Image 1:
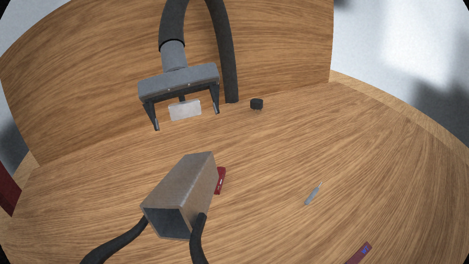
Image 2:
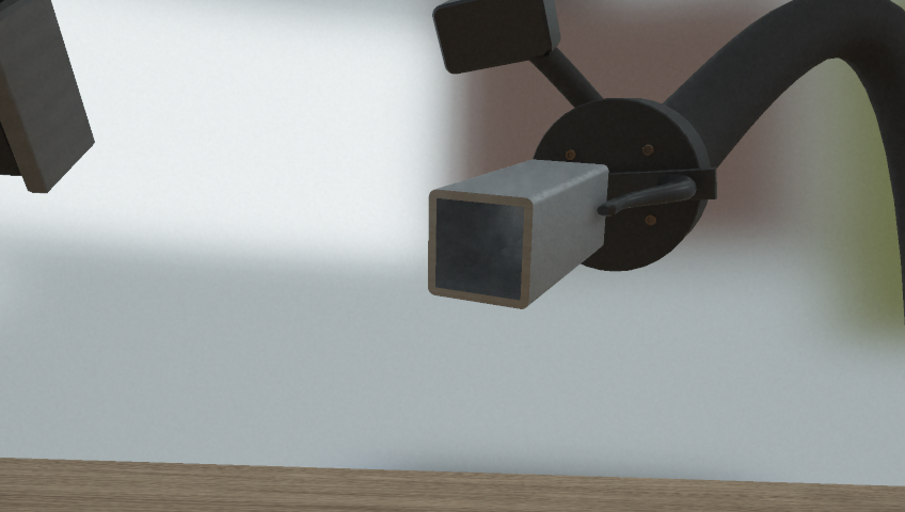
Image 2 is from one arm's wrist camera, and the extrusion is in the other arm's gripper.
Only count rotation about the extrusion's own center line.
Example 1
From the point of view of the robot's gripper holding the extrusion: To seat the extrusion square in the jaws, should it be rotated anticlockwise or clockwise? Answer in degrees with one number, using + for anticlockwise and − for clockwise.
-7
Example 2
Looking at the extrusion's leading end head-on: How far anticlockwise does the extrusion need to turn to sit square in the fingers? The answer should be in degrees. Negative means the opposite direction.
7
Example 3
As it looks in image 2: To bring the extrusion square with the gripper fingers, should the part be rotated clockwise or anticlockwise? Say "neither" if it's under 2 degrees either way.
Anticlockwise
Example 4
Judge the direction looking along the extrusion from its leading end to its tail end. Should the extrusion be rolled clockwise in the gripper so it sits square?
No
